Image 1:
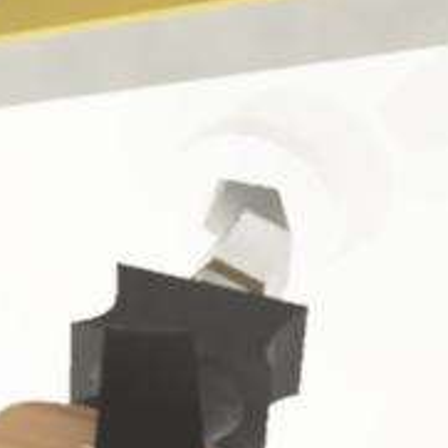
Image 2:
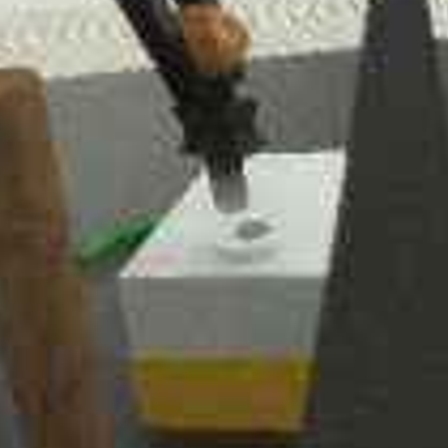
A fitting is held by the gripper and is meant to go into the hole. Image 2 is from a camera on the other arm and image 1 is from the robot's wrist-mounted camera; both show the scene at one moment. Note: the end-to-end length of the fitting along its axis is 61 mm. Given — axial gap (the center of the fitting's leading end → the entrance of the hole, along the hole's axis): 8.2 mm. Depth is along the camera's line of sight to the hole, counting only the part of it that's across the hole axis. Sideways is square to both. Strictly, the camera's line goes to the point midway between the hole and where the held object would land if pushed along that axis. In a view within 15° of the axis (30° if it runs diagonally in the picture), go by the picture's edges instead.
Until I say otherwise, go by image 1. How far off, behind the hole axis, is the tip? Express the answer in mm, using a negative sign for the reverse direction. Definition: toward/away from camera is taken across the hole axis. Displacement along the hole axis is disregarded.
-2.7

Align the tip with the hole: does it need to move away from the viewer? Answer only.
yes

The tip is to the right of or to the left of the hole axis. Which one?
right

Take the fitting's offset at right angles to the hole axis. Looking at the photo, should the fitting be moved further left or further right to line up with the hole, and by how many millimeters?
Further left, 3.0 mm

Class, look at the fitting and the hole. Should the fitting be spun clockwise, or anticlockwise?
anticlockwise

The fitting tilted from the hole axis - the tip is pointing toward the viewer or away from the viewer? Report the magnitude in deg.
away, 2 degrees
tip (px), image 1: [256, 250]
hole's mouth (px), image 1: [246, 220]
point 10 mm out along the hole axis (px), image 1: [223, 260]
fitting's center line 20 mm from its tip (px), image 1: [205, 332]
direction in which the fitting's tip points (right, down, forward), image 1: [0.35, -0.50, 0.79]
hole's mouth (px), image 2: [251, 230]
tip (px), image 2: [234, 205]
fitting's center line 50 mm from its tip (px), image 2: [204, 48]
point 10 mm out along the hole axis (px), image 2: [246, 200]
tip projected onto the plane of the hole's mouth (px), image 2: [238, 230]
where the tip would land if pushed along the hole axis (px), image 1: [275, 217]

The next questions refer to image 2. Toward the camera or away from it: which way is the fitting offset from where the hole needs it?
Away

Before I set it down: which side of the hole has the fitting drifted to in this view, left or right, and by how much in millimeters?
Left, 3.7 millimeters
